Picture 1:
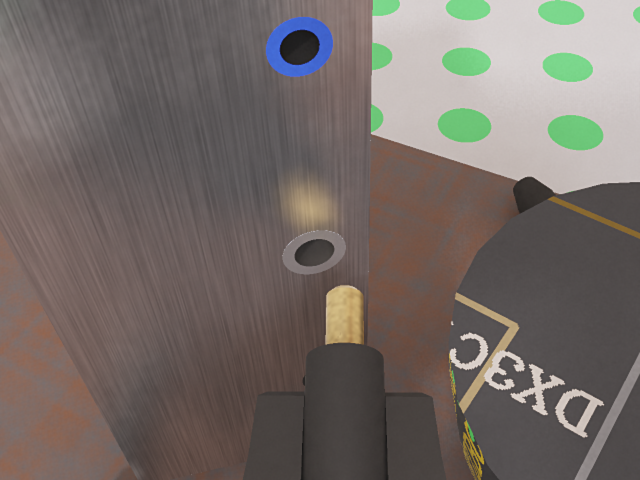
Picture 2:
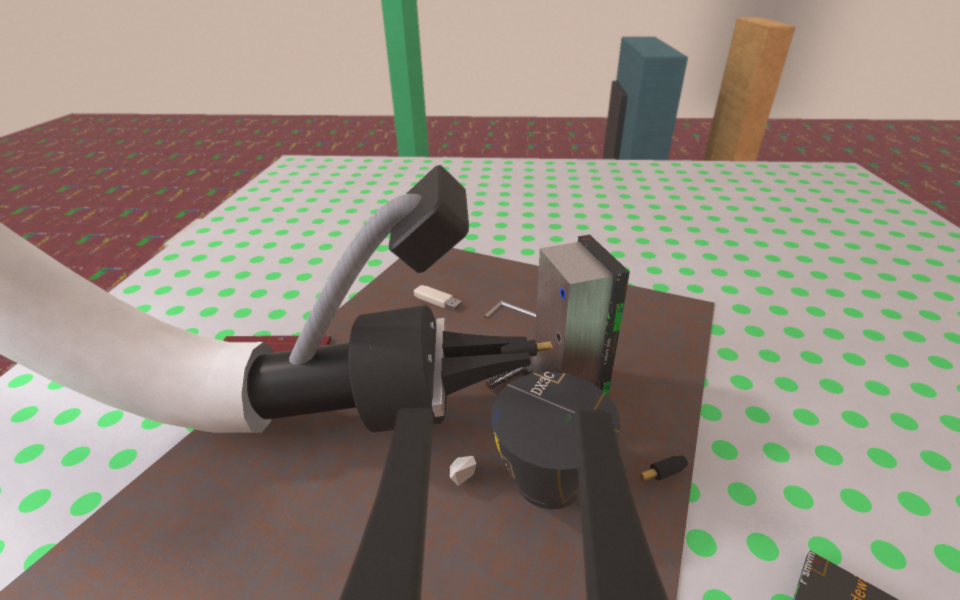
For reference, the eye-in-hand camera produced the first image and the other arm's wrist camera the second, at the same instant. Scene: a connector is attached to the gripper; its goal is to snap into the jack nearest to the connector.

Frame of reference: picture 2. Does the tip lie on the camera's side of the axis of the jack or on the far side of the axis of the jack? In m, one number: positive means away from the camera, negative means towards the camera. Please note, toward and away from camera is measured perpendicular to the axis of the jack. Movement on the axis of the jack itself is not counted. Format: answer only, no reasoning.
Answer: -0.0005
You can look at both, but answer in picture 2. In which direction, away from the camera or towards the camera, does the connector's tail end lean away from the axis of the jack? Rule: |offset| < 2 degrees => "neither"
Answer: away
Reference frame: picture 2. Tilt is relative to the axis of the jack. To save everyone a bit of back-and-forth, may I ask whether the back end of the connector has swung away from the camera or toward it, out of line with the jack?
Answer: Away
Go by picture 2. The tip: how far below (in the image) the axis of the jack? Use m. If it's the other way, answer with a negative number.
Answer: 0.0042
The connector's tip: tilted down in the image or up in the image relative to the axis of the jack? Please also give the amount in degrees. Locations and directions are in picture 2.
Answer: 4.2 degrees down
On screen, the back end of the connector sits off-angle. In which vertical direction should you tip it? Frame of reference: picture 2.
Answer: Down
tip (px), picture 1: (344, 291)
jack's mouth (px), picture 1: (314, 252)
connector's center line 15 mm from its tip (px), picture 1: (344, 386)
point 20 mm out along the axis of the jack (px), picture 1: (347, 363)
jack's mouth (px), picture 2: (558, 337)
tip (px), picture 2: (551, 345)
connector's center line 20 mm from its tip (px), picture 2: (522, 349)
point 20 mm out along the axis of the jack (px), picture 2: (531, 343)
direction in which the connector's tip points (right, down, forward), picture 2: [0.99, -0.14, -0.04]
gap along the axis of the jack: 0.0063 m
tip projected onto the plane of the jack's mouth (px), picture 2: (560, 343)
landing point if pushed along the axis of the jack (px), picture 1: (334, 260)
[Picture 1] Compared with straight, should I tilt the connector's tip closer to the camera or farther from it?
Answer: Farther from the camera.
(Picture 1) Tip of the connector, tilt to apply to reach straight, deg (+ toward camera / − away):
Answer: -5.1°
